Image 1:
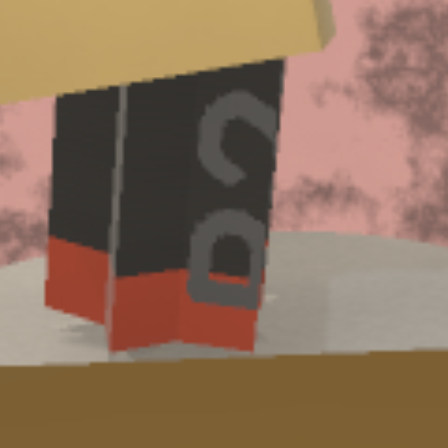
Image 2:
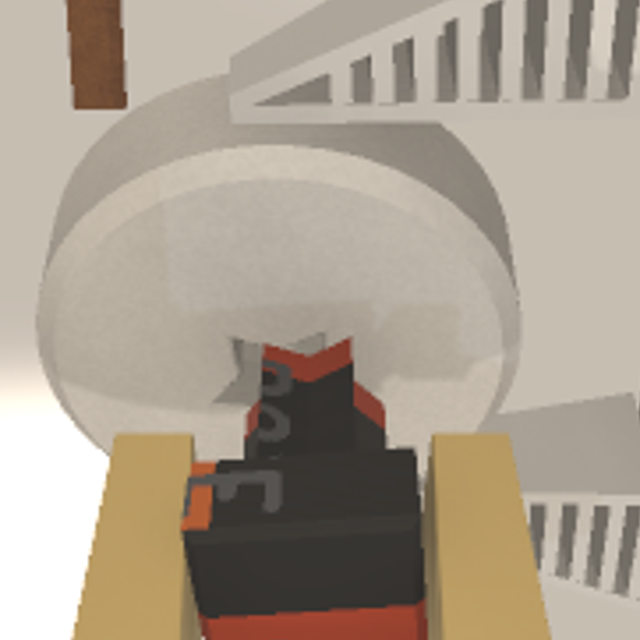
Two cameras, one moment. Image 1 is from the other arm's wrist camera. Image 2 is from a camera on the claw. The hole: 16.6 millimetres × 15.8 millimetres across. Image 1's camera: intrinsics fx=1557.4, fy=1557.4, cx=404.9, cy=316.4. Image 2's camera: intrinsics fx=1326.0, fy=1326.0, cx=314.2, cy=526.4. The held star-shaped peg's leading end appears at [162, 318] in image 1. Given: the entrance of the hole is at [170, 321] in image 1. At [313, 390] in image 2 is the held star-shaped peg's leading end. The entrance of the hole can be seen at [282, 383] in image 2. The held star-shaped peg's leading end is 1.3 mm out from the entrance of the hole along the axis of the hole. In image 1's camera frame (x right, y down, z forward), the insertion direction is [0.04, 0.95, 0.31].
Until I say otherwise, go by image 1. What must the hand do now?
Swing the held star-shaped peg's tail end 9.0° to the left and 2.1° away from the viewer, pivoting on its tip. Move the held star-shaped peg 0.5 mm to the right and 3.4 mm away from the viewer. Then slide it straight in.
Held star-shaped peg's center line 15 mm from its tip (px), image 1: [179, 108]
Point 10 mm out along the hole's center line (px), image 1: [158, 186]
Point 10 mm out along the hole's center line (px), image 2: [281, 447]
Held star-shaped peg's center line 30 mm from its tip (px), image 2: [311, 569]
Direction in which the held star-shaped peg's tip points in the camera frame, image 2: [0.00, -0.65, 0.76]
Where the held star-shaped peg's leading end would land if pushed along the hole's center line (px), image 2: [313, 382]
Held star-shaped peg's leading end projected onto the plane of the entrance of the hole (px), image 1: [164, 336]

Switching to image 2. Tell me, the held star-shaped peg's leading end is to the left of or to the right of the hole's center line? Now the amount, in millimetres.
Right, 3.4 mm

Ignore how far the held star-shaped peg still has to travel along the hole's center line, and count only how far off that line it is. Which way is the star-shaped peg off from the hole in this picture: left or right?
right
